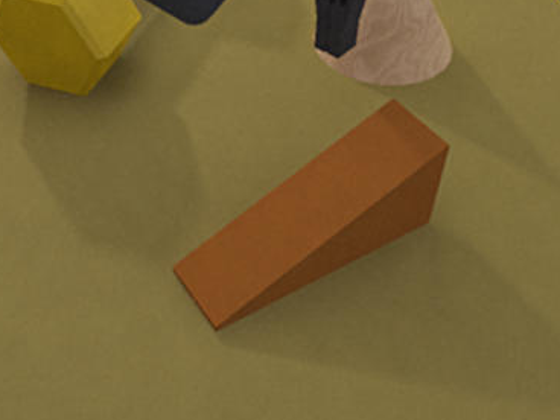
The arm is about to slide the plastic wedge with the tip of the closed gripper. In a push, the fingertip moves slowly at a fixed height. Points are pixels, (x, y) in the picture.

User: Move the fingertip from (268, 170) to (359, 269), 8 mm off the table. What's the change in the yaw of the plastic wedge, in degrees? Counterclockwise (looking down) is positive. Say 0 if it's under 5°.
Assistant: 55
